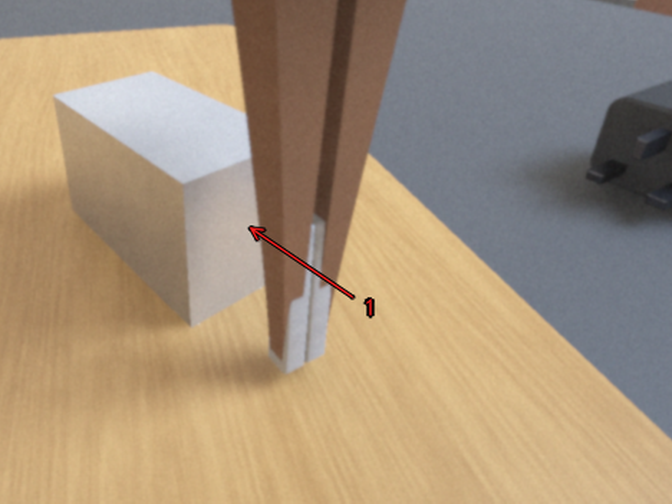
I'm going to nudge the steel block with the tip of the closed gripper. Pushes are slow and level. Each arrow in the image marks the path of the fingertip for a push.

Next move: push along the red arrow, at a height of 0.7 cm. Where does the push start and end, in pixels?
From (352, 297) to (251, 228)

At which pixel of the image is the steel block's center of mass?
(168, 179)

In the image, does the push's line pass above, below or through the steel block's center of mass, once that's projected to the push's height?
Above it

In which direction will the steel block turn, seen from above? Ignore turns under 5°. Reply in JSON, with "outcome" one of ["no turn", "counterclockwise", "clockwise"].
{"outcome": "counterclockwise"}
